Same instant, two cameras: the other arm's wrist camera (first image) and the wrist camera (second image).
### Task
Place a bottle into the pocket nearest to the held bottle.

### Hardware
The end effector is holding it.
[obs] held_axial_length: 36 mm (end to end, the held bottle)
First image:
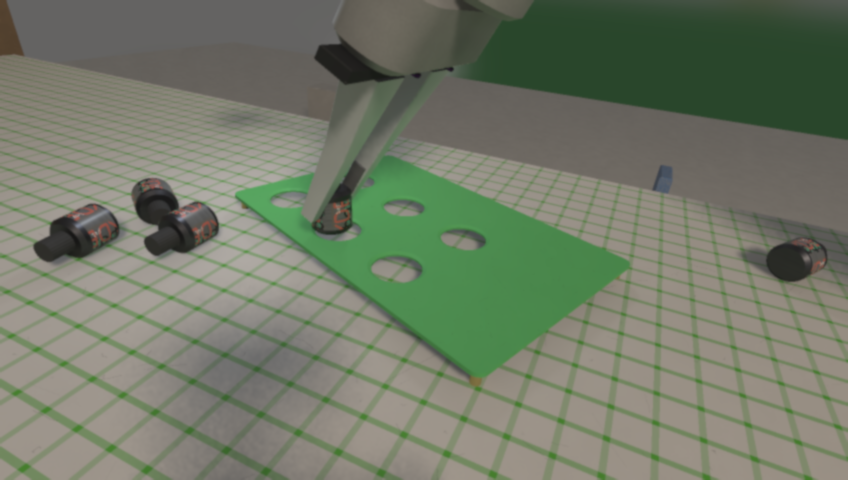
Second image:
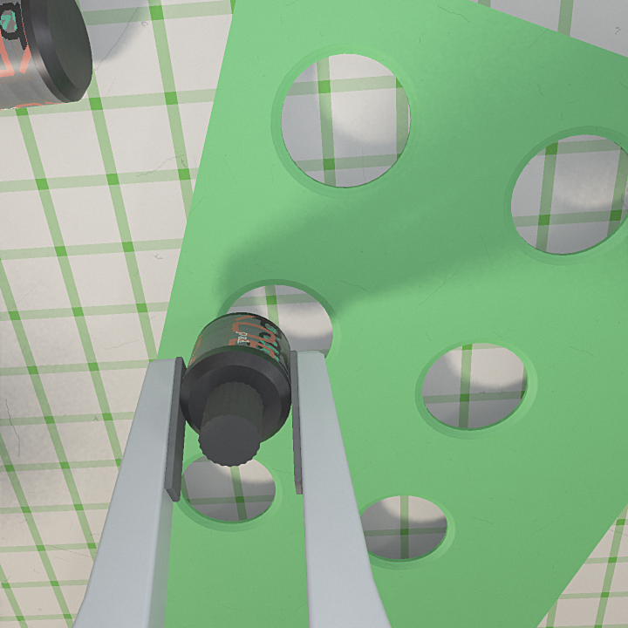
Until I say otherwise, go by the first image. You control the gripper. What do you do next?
Swing the bottle's rear end 5° to the near side, pivoting on its leading end. Move the bottle 3 mm right and 7 mm to the far side. Then slide it straight in.
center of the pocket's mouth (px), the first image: (338, 227)
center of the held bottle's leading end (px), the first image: (332, 228)
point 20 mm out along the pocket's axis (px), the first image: (337, 196)
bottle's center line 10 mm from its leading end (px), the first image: (331, 211)
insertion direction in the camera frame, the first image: [-0.07, 0.87, 0.49]
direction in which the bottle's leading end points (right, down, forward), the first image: [-0.03, 0.91, 0.42]
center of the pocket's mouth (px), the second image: (277, 337)
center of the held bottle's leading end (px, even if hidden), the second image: (243, 353)
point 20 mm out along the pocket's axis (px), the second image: (271, 384)
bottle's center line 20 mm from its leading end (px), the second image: (236, 396)
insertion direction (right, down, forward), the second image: [0.01, -0.46, 0.89]
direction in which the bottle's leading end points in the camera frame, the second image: [-0.04, -0.39, 0.92]
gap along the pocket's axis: 4 mm
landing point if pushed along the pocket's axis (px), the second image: (245, 344)
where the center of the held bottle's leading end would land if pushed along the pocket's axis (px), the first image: (332, 234)
